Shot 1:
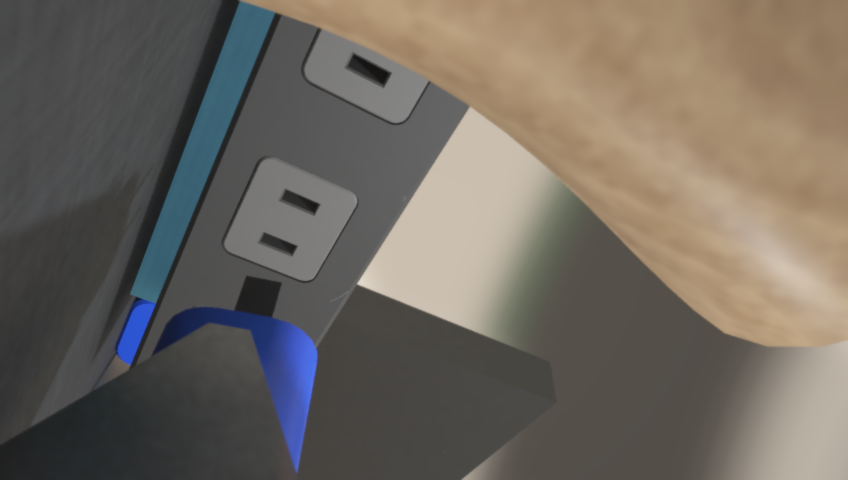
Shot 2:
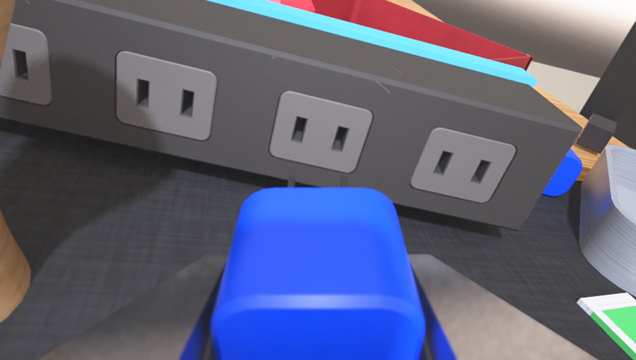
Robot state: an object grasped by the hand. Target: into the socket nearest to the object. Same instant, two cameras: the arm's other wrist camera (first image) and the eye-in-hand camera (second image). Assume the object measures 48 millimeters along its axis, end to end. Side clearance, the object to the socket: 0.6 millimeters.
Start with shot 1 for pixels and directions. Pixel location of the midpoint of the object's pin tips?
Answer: [260, 306]

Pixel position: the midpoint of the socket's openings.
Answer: [288, 223]

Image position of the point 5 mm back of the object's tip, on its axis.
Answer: [254, 325]

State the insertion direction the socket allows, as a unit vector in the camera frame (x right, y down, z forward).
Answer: [-0.02, -0.58, 0.81]

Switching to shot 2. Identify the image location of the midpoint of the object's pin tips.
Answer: [317, 186]

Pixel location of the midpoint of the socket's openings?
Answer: [319, 134]

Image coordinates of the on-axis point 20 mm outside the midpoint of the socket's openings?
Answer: [319, 167]

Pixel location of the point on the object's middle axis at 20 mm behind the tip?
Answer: [317, 238]

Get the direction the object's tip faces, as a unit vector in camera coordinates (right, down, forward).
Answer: [0.00, -0.53, 0.85]

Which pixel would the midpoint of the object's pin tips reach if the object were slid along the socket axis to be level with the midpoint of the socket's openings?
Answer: [319, 137]

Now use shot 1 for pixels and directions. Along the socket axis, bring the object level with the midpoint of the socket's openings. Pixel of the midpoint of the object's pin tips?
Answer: [284, 222]

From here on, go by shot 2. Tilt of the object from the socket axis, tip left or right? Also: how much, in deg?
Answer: 0.7 degrees left

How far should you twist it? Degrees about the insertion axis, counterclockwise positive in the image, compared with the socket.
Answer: -14.0

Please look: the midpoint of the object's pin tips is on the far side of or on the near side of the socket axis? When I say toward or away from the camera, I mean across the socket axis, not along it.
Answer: far side

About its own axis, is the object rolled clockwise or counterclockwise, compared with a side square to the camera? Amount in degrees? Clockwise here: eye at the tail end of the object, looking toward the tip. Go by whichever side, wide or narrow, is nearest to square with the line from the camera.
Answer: 0.0 degrees

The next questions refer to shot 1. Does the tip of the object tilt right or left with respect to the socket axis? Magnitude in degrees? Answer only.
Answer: 0.6 degrees right

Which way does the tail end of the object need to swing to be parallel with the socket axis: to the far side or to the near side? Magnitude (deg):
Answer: 0.7 degrees to the near side

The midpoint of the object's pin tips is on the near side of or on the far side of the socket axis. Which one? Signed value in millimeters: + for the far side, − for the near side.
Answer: 0
